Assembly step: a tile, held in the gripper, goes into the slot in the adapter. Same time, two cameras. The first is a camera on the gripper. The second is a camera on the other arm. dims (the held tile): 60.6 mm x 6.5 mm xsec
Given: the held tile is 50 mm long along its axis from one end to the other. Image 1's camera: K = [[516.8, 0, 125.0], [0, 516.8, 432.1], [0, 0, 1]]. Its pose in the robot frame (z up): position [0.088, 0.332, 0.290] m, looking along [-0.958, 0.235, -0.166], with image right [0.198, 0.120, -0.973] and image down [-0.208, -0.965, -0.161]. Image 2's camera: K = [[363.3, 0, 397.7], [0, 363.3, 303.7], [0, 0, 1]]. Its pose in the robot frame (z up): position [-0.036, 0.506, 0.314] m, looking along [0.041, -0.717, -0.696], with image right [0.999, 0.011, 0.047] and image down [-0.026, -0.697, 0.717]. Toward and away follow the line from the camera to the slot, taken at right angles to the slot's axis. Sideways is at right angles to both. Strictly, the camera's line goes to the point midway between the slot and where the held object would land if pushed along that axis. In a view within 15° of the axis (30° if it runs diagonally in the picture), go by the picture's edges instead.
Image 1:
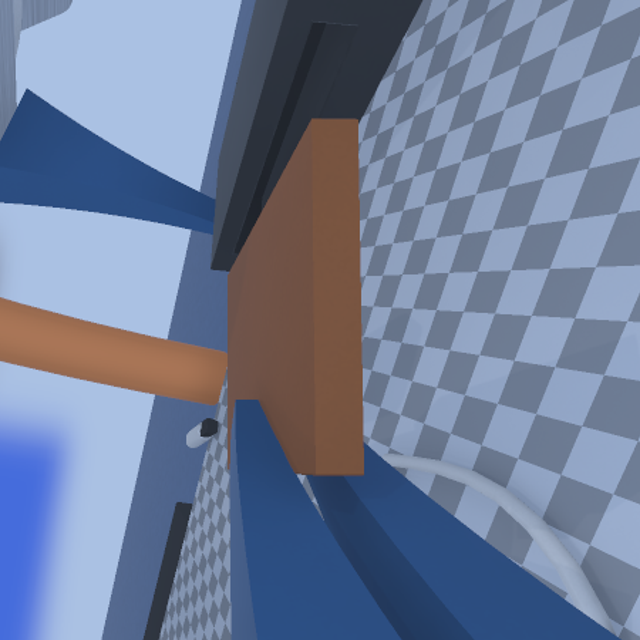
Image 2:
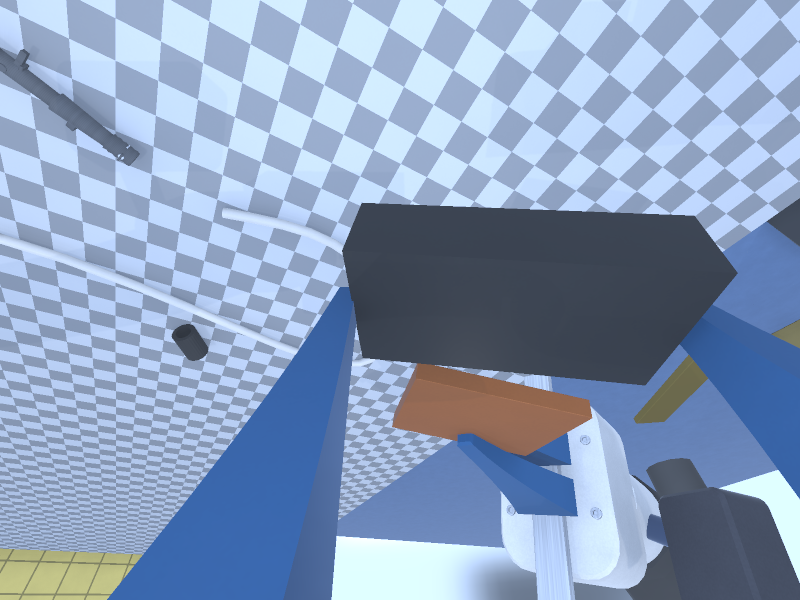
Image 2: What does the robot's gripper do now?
Swing the tile's rear end 14° right and 2° closer to the camera, pivoting on its leading end. Shift the tile 0.69 cm left and 0.09 cm farther from the camera. Then slide it straight in.
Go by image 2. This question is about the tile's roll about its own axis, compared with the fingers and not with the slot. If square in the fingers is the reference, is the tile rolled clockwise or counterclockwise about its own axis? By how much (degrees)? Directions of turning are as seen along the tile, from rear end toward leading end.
counterclockwise, 1°
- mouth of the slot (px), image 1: [279, 170]
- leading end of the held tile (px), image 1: [273, 219]
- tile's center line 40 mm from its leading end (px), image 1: [274, 420]
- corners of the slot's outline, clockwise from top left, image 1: [313, 23], [357, 27], [259, 257], [233, 254]
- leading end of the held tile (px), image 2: [505, 389]
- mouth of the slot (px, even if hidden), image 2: [492, 347]
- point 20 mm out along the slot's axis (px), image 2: [484, 382]
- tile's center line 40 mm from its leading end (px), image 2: [466, 427]
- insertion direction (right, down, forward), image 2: [-0.04, -0.70, -0.72]
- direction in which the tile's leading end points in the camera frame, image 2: [0.17, -0.58, -0.79]
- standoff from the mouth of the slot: 1.88 cm
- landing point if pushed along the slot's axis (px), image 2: [515, 356]
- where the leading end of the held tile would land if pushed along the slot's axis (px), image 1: [276, 145]
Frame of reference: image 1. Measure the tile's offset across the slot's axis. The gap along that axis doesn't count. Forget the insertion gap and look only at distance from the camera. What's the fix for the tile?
Move it away from the camera.
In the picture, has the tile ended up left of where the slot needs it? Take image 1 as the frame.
Yes
